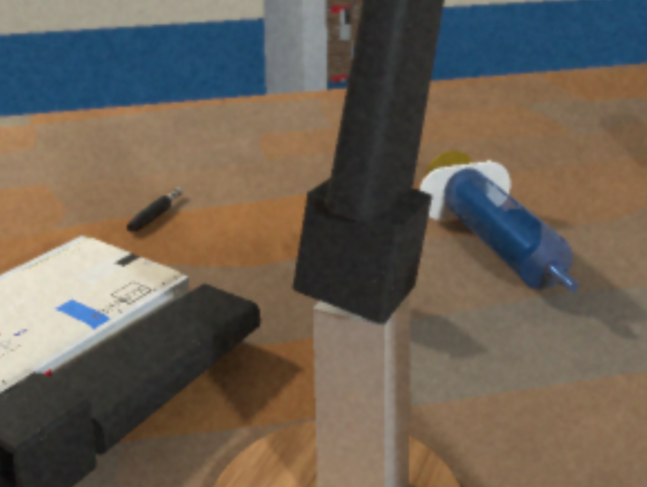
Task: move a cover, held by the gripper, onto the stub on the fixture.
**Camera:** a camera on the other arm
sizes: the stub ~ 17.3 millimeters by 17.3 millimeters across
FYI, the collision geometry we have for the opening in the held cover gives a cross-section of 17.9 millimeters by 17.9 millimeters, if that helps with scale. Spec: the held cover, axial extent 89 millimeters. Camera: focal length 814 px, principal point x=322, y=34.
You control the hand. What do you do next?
Swing the cover's tail end 9.7° to the left and 2.1° toward the viewer, pivoting on its bottom. Move the cover 1.7 mm to the right and 7.0 mm away from the viewer. Then push it straight on.

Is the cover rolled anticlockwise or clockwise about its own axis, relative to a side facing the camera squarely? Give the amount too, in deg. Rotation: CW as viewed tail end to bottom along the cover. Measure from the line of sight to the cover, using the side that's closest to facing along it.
18.0° clockwise

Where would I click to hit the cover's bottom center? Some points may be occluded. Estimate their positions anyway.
x=355, y=287

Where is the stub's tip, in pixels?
x=362, y=297

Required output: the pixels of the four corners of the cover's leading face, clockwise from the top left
x=289, y=289, x=331, y=253, x=417, y=284, x=383, y=326

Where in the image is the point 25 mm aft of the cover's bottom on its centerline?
x=373, y=182

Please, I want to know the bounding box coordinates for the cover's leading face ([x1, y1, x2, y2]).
[289, 253, 417, 326]

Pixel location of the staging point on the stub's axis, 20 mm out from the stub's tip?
x=362, y=218

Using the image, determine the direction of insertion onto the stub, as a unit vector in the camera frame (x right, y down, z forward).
[0.02, 0.97, 0.22]

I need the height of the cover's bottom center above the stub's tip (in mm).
6.8

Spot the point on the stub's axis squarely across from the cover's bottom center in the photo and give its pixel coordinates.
x=362, y=271

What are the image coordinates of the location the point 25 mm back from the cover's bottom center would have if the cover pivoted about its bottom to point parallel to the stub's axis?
x=354, y=182

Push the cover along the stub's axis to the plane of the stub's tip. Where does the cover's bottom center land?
x=355, y=314
